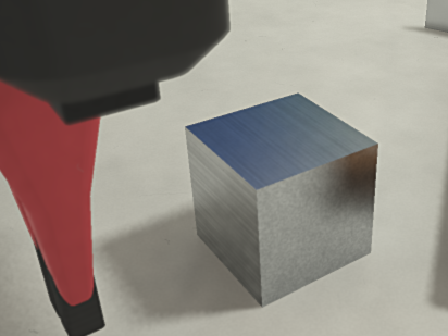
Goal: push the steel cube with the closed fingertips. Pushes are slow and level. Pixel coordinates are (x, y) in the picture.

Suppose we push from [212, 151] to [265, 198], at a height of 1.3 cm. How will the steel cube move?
It slides along with almost no turn.
